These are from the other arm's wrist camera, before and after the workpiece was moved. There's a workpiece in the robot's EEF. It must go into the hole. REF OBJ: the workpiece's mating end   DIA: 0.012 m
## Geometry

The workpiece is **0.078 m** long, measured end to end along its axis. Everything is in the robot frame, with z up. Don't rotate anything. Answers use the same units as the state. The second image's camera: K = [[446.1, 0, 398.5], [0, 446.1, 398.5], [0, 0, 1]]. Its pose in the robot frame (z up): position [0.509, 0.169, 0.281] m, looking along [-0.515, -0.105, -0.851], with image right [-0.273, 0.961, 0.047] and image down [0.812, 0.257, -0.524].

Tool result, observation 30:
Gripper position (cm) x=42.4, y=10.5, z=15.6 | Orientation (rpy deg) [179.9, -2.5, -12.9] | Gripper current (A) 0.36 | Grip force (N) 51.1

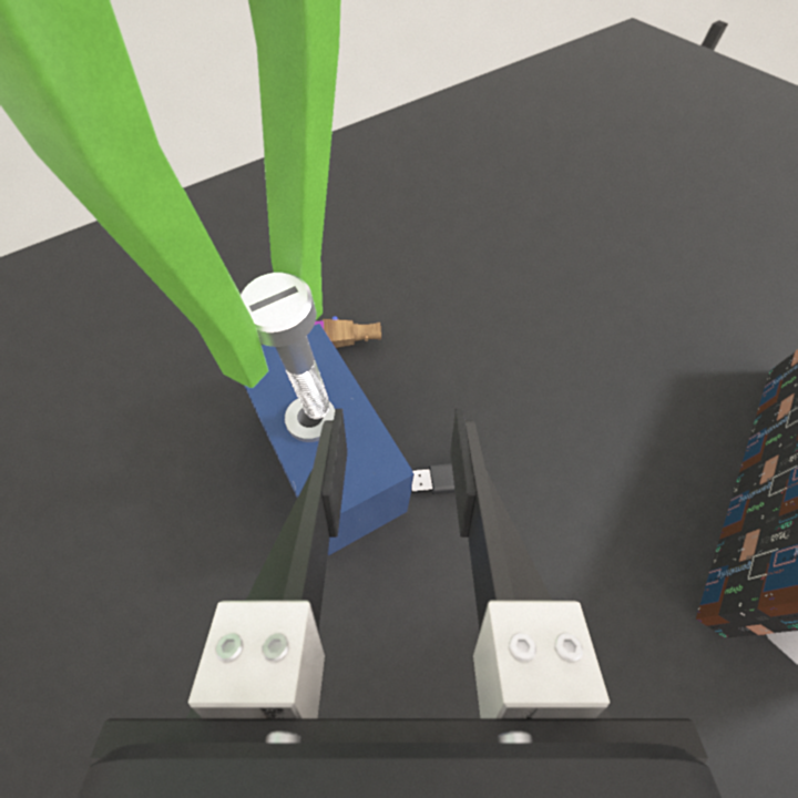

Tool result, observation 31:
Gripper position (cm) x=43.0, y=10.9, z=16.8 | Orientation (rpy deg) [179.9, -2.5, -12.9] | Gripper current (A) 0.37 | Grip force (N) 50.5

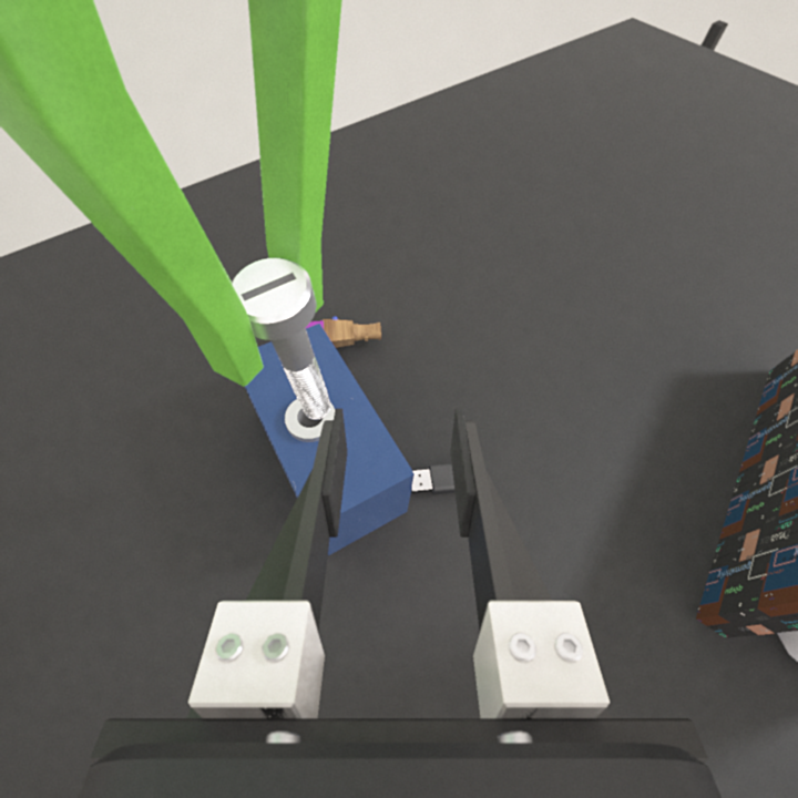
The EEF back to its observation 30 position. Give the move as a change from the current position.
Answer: x=-0.6, y=-0.4, z=-1.2
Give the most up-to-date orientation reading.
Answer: [179.9, -2.5, -12.9]
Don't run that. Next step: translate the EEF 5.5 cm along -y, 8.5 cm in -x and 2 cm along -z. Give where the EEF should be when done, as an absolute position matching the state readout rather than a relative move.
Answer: x=34.5, y=5.4, z=14.8
